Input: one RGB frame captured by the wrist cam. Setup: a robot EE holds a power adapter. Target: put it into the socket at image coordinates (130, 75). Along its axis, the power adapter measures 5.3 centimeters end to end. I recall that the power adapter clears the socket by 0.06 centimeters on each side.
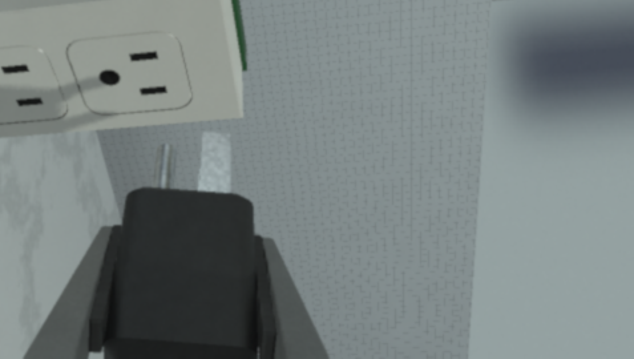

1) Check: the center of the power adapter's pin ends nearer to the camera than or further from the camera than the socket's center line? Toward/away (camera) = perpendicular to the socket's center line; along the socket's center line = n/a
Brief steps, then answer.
Tip at [192, 150], socket at [130, 75]
Gap along the axis ≈ 31.5 mm
Pushed straight in, it lands at [197, 60]
Its miss has a component of 22.3 px nearer to the camera
Scale that way ≈ 2.74 px/mm
Offset = 22.3 / 2.74 = 8.1 mm
Answer: Nearer
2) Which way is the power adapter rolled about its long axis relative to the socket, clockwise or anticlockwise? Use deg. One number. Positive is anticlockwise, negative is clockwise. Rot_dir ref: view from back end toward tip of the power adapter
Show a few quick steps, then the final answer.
Across its tip, its midline runs from [156, 148] to [227, 153]
Matched to the socket, that would run from [157, 153] to [227, 148]
So it's rolled about 12° clockwise
Answer: -12
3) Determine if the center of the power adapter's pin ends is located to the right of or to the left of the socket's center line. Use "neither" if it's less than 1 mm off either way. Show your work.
Tip at [192, 150], socket at [130, 75]
Gap along the axis ≈ 31.5 mm
Pushed straight in, it lands at [197, 60]
Its miss has a component of 64.7 px to the right
Scale that way ≈ 3.7 px/mm
Offset = 64.7 / 3.7 = 17.5 mm
Answer: Right
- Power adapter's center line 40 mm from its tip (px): [182, 316]
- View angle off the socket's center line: 43°
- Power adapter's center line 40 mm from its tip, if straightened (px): [183, 316]
